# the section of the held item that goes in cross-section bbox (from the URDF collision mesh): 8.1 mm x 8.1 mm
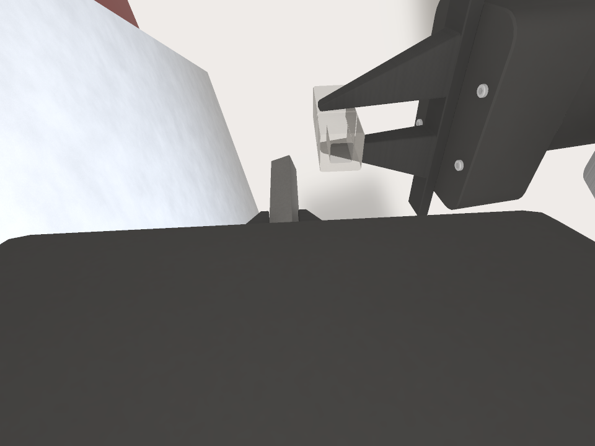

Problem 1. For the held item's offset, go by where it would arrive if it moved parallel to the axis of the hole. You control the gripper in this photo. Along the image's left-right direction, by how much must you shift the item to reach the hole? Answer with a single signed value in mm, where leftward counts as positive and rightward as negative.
-23.9 mm

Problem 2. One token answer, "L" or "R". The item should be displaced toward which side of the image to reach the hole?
R

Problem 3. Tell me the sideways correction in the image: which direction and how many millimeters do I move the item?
Right, 23.9 mm

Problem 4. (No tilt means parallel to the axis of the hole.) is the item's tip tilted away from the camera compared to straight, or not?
no

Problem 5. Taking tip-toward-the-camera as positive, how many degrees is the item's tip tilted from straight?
2 degrees

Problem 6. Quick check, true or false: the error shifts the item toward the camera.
False

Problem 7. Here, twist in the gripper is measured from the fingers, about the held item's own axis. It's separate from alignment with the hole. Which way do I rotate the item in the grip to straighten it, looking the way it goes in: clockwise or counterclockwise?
clockwise

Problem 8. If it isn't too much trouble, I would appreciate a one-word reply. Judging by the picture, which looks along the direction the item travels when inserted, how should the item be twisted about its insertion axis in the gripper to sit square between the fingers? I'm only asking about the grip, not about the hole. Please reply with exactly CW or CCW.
CW

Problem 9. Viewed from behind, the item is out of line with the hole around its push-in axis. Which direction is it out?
Counterclockwise

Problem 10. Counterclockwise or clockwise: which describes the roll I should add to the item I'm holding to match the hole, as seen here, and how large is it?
Clockwise, 18°.

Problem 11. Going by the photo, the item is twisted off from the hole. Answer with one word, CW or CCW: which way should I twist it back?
CW
